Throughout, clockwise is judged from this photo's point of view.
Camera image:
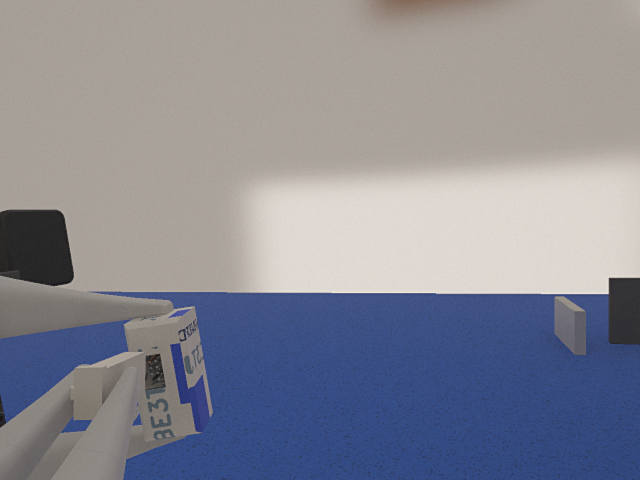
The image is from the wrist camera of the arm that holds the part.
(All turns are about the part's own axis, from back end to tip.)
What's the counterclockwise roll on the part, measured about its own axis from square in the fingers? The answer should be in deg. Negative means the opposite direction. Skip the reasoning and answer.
+5.5
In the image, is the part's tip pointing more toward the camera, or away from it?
away
